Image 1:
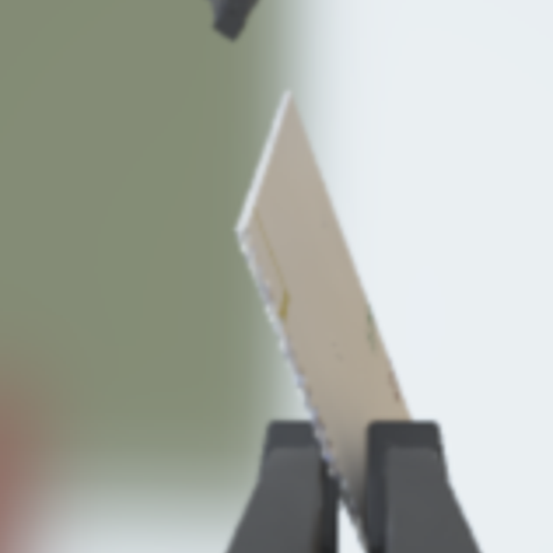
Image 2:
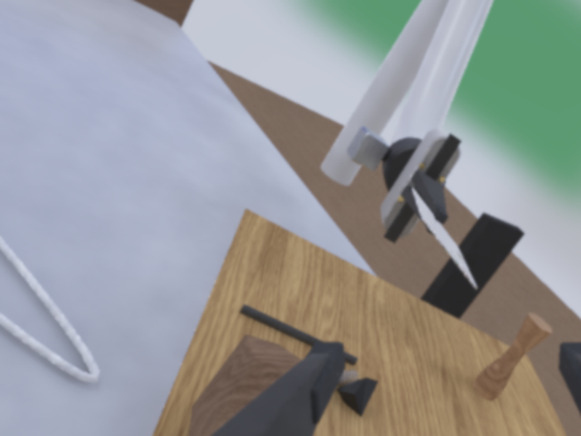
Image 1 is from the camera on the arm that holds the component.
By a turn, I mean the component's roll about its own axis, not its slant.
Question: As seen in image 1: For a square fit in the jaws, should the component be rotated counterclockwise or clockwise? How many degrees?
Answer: 20 deg clockwise
